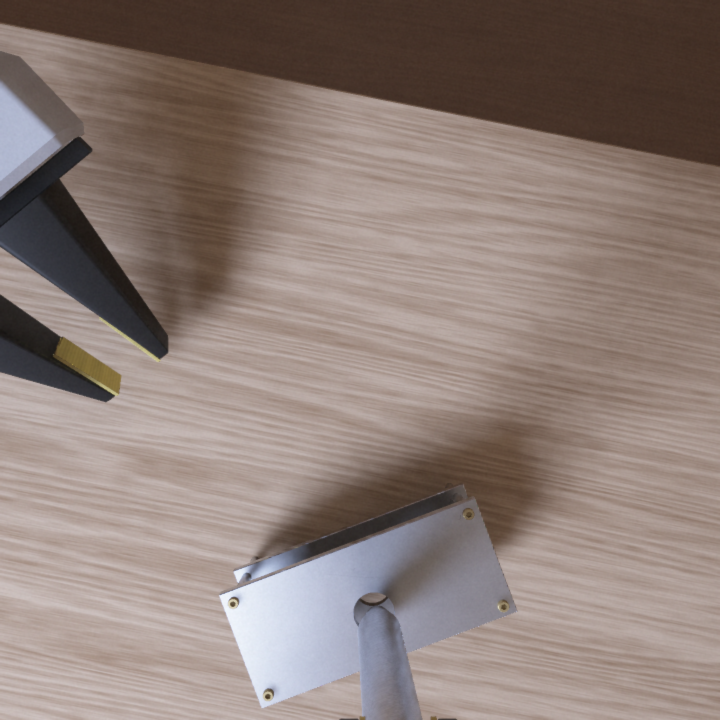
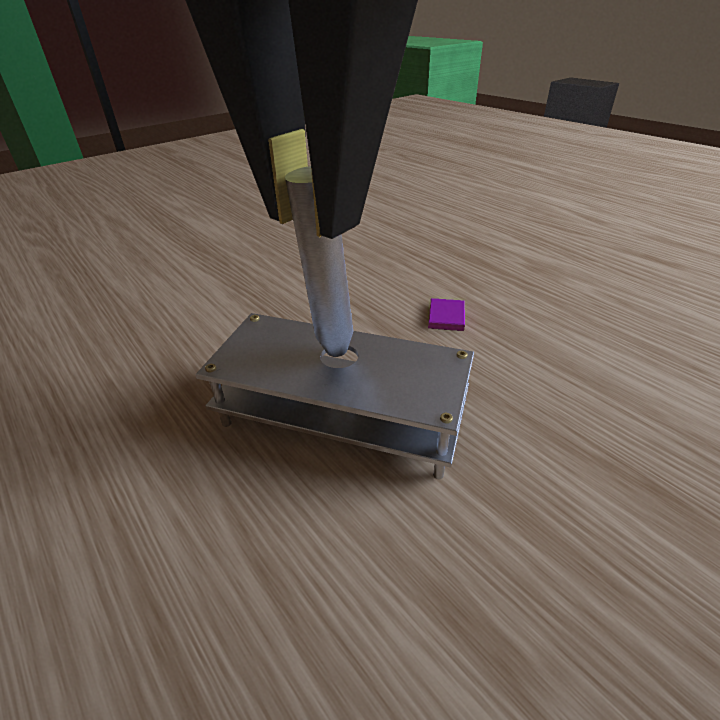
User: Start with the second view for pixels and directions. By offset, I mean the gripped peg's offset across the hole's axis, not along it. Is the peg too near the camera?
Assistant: No

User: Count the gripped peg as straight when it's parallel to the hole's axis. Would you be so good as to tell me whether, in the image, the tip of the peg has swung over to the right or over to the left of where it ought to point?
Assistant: It has swung 4° over to the right.

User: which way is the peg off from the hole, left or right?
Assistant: left
